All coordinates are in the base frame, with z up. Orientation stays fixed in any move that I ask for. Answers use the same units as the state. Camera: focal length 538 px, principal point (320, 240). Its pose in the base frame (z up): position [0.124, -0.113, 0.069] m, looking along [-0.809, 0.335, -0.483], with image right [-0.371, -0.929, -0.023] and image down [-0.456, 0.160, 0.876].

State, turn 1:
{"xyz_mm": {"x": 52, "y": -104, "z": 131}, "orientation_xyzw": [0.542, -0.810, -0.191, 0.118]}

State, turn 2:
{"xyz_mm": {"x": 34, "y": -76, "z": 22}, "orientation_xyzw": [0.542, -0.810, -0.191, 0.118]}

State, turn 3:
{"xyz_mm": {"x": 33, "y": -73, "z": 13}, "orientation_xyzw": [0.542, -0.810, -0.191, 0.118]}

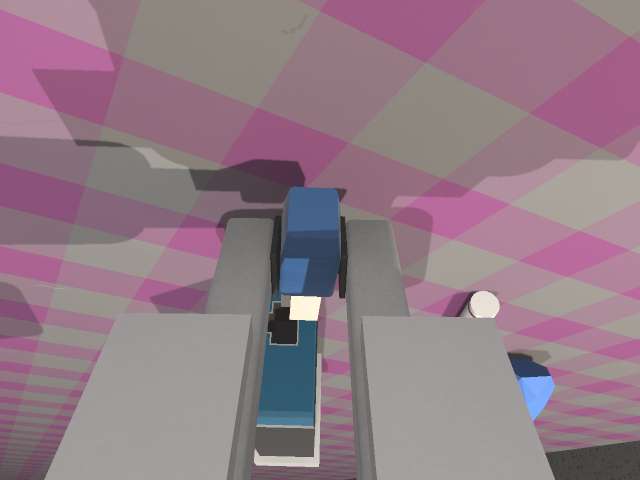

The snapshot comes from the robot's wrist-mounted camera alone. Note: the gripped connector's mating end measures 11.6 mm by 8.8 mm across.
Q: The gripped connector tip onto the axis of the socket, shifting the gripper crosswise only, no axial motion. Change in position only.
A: {"x": 2, "y": 5, "z": -1}
